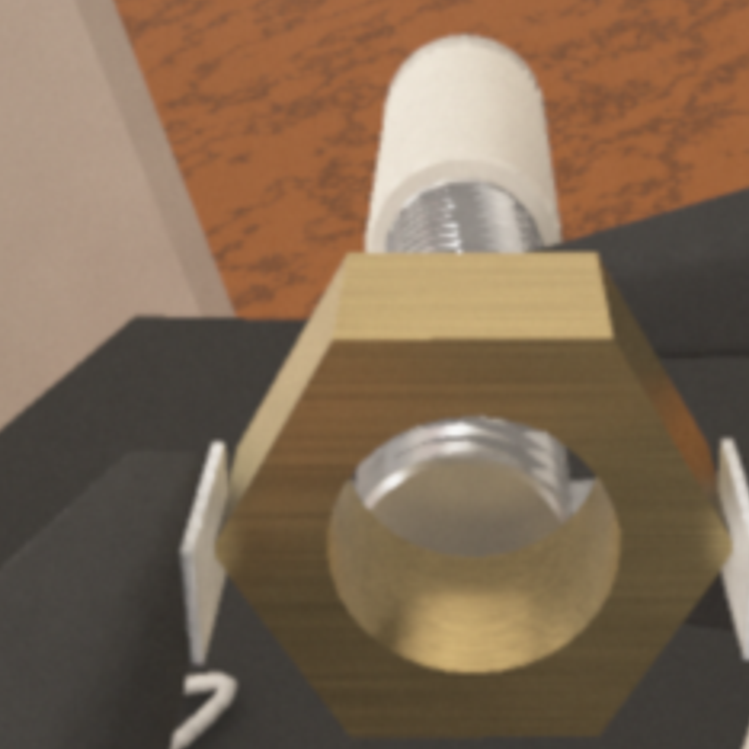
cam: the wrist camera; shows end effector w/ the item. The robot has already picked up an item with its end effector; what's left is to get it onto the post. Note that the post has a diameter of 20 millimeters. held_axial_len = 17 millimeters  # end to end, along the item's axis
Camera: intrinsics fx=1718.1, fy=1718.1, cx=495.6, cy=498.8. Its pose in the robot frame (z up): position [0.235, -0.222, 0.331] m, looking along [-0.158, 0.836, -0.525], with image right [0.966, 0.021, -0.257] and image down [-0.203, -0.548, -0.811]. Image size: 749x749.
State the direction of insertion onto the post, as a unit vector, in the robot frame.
[-0.06, 0.99, -0.08]

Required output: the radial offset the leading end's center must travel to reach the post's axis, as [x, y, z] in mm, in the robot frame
[-4.3, -1.3, -12.1]

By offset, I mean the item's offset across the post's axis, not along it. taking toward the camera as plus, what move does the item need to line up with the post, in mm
-12.9 mm

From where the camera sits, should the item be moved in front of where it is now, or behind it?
behind
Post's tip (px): [462, 560]
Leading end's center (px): [473, 444]
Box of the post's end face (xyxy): [355, 465, 568, 649]
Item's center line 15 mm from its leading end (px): [473, 536]
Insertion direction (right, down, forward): [-0.01, -0.47, 0.88]
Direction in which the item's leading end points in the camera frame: [-0.01, -0.47, 0.88]
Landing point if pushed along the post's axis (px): [473, 422]
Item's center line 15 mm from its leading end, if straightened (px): [473, 536]
